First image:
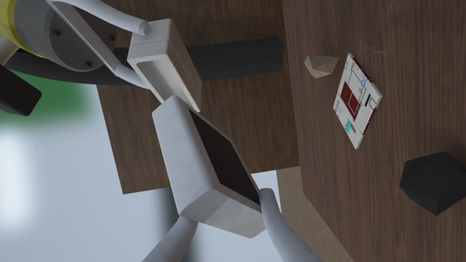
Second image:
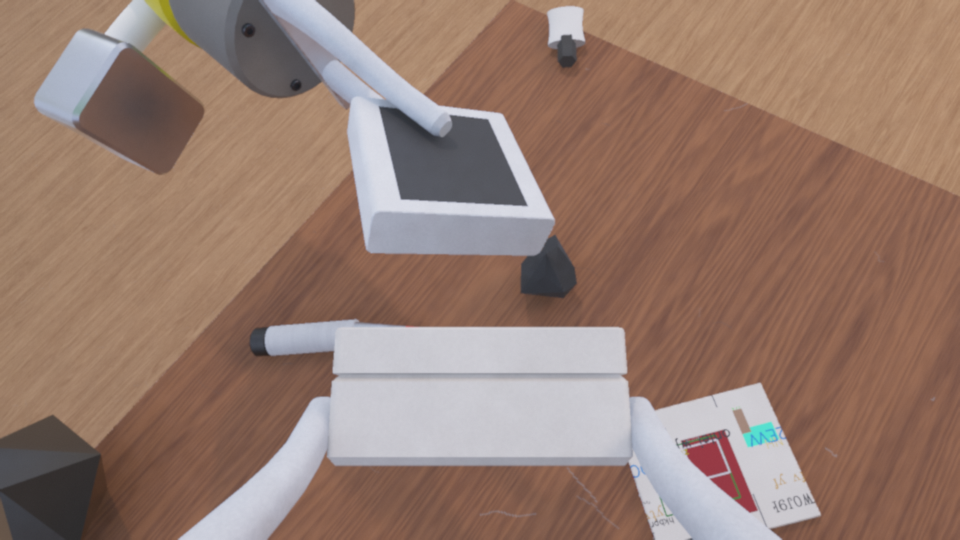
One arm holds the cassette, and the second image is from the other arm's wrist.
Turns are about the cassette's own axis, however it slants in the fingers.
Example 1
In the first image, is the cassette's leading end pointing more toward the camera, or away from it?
away

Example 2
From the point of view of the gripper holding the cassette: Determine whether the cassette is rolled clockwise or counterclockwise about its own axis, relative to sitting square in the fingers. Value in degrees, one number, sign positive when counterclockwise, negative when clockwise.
34

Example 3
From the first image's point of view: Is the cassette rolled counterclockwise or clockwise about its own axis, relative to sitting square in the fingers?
counterclockwise

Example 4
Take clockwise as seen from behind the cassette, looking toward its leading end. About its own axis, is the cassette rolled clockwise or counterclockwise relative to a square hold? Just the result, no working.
counterclockwise

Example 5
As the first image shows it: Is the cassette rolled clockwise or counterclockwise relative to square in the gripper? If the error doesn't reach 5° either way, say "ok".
counterclockwise
